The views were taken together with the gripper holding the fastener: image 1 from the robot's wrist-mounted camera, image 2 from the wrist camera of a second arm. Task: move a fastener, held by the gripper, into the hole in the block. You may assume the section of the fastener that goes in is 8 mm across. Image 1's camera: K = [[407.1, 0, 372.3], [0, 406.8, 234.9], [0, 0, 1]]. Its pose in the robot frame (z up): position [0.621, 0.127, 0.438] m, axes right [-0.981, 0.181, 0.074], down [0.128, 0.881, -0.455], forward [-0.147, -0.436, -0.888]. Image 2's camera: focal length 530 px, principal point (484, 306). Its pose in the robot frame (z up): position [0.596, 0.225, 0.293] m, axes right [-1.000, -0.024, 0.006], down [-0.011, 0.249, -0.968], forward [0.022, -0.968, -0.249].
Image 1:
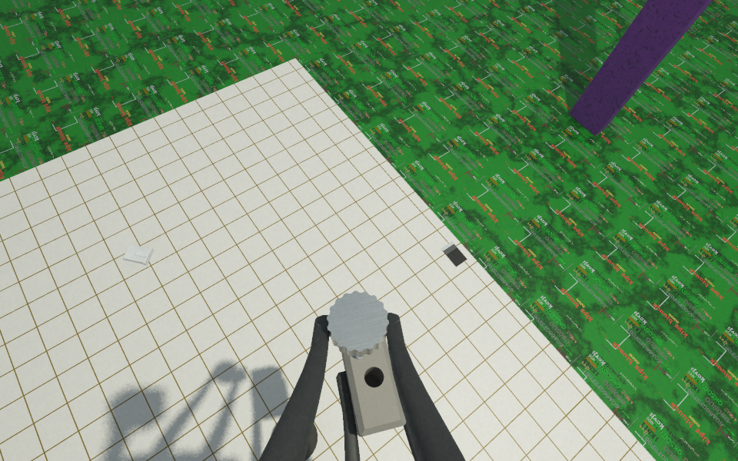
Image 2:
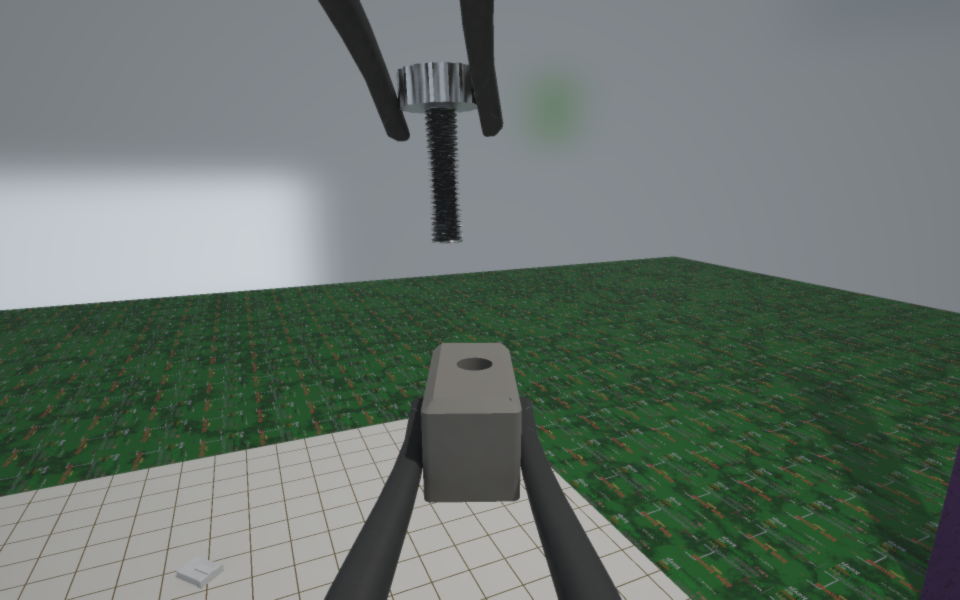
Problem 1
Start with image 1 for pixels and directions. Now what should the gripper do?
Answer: Tilt the fastener's upper end 3° right, pivoting on its tip. Move the fastener 8.2 mm right and 6.4 mm down in the image. Then guide it straight in.
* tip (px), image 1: (358, 349)
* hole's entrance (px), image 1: (374, 377)
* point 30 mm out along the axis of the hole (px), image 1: (379, 365)
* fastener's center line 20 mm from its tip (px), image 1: (358, 336)
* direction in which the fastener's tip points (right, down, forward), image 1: [-0.03, 0.47, 0.88]
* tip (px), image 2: (447, 241)
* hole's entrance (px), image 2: (474, 363)
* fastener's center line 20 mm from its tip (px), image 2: (442, 157)
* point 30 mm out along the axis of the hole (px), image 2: (474, 241)
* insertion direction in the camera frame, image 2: [0.00, 0.97, 0.25]
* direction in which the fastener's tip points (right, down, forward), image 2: [0.04, 0.98, 0.22]
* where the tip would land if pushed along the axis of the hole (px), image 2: (449, 352)
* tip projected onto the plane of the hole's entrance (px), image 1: (356, 362)
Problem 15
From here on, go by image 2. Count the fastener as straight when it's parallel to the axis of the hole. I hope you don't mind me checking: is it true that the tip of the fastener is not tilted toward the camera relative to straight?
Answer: No
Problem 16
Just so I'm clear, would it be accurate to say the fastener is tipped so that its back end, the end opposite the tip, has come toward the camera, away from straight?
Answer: No
